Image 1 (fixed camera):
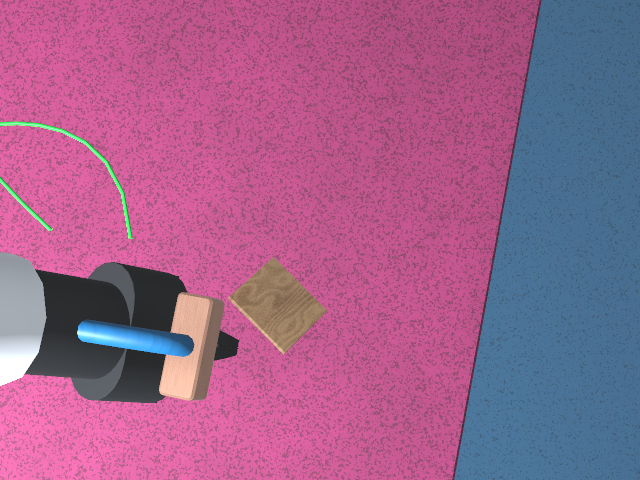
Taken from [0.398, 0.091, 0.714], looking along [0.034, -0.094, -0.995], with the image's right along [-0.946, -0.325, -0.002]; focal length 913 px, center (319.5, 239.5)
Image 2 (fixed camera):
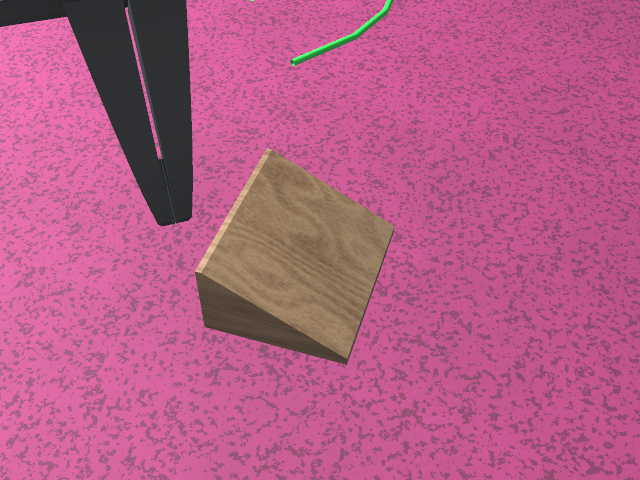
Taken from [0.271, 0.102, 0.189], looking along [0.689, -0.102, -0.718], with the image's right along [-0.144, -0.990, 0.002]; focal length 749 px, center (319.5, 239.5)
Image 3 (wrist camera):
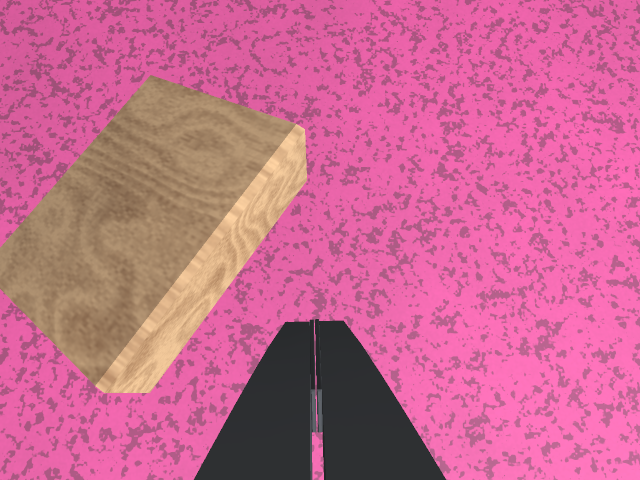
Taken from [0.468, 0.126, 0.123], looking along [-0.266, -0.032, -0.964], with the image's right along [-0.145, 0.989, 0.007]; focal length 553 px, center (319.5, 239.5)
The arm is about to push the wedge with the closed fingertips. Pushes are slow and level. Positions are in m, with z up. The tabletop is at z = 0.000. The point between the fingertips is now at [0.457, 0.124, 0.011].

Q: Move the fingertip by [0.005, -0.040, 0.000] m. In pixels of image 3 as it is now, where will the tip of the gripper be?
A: [113, 334]

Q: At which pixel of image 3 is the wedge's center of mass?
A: [162, 228]

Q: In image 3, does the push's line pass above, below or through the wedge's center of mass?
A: Below it

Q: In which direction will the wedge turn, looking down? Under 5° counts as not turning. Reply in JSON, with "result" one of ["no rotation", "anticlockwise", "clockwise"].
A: {"result": "clockwise"}

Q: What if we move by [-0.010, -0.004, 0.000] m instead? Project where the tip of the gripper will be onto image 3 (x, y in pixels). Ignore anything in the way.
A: [303, 287]

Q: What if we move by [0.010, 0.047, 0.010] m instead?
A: [569, 425]
